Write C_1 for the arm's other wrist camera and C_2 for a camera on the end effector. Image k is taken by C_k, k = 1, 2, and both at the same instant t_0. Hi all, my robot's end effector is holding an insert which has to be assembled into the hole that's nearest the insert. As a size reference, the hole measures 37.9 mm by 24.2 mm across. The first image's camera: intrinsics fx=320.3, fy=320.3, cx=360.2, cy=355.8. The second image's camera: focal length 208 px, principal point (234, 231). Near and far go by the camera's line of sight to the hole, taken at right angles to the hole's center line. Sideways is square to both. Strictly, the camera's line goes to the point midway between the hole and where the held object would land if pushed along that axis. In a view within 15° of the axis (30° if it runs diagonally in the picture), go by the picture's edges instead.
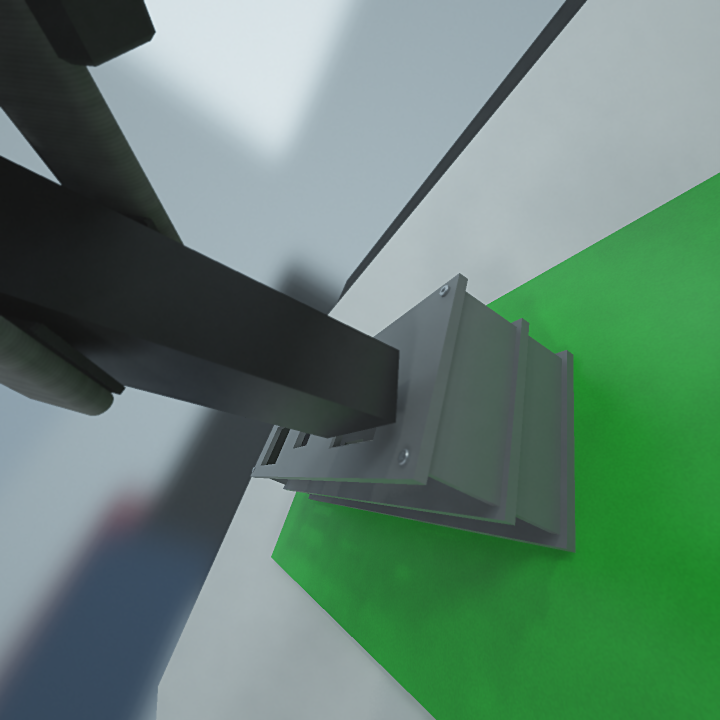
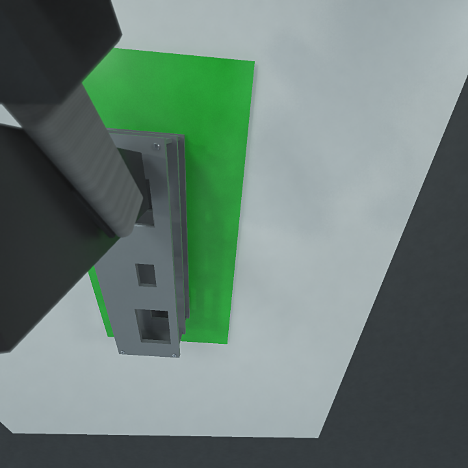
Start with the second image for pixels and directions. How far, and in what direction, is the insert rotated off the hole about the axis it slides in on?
4 degrees counterclockwise

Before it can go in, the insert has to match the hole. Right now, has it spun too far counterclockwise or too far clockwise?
counterclockwise

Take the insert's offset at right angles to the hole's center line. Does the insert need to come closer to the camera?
No.

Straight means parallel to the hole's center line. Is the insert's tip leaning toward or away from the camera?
It's leaning away from the camera.

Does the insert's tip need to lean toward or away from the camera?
It needs to lean toward the camera.

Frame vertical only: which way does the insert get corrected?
Toward the bottom

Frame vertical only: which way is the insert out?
Toward the top

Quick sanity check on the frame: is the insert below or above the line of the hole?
Above

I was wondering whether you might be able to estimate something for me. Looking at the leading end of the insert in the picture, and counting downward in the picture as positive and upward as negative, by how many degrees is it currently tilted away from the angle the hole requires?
+2°

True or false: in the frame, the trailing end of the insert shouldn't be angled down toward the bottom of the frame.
False

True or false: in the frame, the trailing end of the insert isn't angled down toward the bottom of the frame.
True
